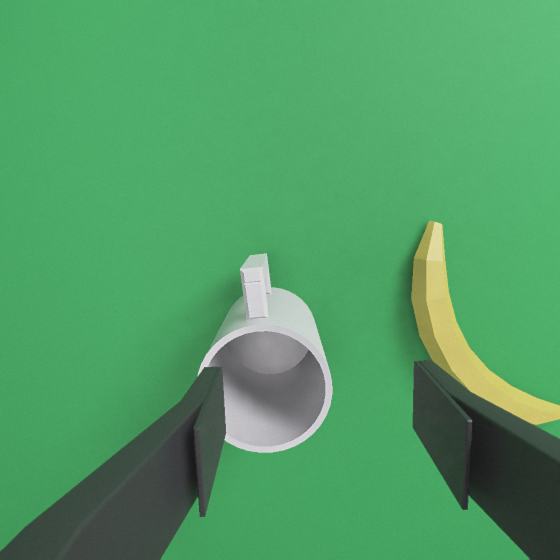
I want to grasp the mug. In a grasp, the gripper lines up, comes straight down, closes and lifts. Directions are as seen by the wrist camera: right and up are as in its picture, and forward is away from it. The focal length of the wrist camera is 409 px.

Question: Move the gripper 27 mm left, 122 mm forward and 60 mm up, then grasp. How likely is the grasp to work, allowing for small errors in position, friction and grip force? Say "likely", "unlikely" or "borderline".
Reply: borderline
